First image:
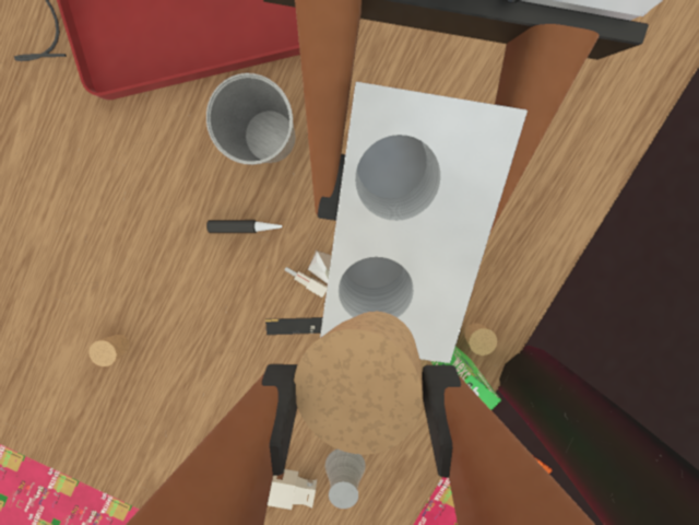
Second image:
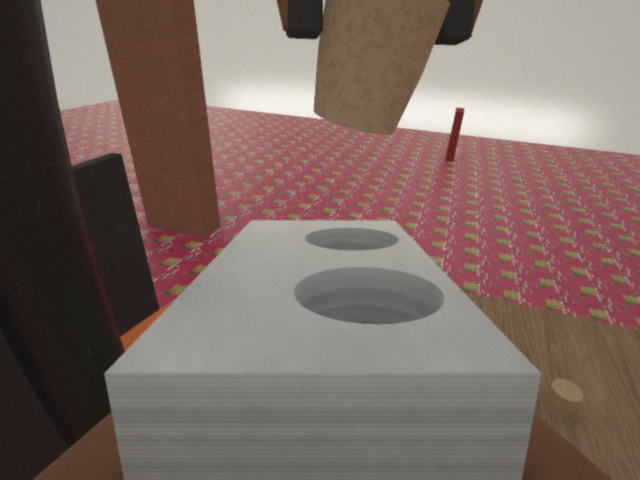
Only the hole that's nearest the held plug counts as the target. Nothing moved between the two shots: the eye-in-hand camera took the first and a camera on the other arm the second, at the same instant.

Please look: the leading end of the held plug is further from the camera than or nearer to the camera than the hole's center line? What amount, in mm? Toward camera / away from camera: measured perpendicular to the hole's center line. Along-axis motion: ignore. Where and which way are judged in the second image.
2 mm further
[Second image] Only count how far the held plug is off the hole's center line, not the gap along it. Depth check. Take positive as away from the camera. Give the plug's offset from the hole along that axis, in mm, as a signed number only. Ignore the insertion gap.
+2
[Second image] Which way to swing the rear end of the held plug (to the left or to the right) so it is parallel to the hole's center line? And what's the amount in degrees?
15° left
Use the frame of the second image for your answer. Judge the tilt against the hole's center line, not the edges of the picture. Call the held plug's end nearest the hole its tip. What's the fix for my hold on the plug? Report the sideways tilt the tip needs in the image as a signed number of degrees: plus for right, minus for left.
15°
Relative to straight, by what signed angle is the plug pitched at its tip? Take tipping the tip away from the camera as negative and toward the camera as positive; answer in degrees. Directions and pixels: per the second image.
-14°
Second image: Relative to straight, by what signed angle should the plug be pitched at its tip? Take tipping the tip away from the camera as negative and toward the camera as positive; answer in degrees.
+14°
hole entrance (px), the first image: (375, 291)
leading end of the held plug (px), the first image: (377, 349)
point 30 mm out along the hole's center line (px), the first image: (379, 342)
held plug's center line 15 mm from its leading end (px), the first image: (367, 369)
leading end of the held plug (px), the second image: (354, 120)
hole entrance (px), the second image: (351, 237)
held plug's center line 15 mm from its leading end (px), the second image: (371, 56)
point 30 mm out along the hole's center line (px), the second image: (353, 120)
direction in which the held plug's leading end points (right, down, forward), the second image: [-0.23, 0.83, 0.50]
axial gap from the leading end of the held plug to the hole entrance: 30 mm
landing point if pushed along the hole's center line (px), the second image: (351, 235)
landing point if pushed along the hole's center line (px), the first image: (373, 297)
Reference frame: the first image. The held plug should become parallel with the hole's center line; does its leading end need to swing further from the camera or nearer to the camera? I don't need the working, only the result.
nearer
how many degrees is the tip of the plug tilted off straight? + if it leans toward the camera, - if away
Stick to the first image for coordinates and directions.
-18°
